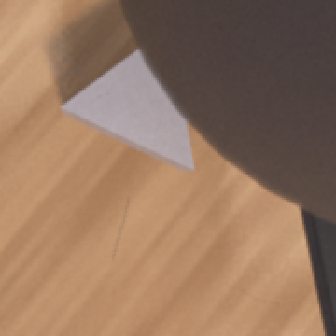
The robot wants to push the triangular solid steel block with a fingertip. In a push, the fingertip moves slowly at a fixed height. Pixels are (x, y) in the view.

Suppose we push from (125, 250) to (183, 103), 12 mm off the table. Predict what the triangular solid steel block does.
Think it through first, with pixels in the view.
In the view, it goes mostly up.
The center of mass is at (138, 104).
The push's line passes right of the center of mass.
Pushing up, right of the center of mass, turns it counterclockwise.
Answer: It slides, and turns counterclockwise by about 65° (seen from above).
